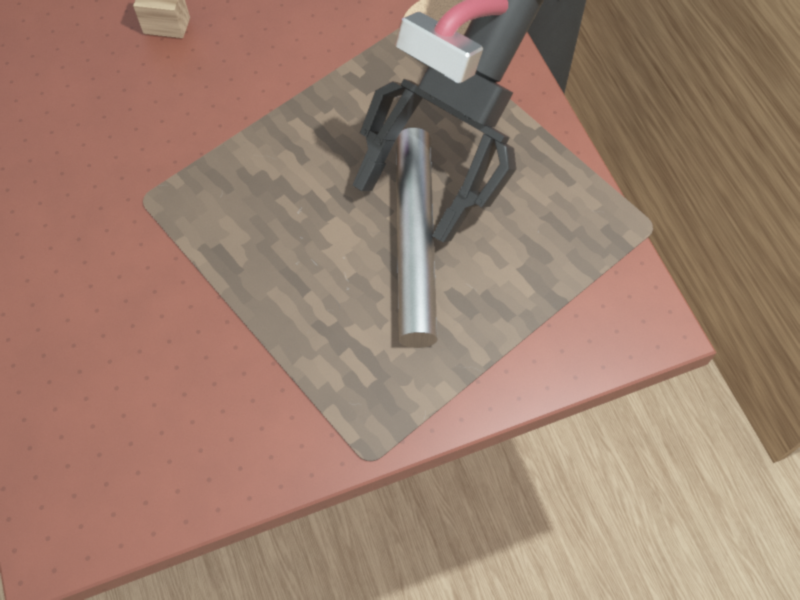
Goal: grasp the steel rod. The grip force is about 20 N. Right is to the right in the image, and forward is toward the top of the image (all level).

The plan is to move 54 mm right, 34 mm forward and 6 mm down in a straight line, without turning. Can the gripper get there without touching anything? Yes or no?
No
